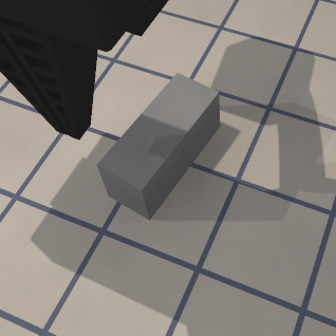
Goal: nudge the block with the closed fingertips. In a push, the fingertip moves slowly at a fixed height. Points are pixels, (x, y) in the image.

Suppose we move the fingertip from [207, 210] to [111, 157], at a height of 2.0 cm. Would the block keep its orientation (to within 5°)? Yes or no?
No

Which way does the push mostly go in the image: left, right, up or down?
left
